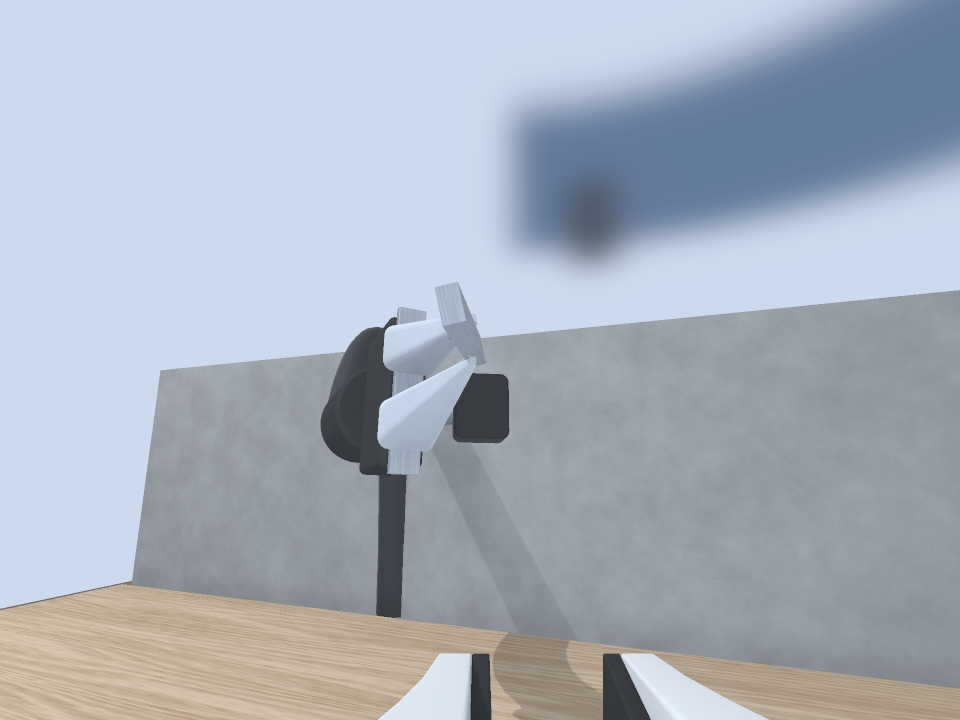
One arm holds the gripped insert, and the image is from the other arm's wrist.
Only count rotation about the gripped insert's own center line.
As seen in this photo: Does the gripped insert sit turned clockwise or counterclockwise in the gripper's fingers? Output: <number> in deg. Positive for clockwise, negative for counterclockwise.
-11.5
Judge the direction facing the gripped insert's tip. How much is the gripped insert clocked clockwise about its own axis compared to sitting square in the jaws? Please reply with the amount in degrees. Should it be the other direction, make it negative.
-11.5
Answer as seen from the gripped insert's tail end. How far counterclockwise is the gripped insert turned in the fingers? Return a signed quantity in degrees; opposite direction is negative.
-11.5
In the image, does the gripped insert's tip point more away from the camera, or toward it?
toward
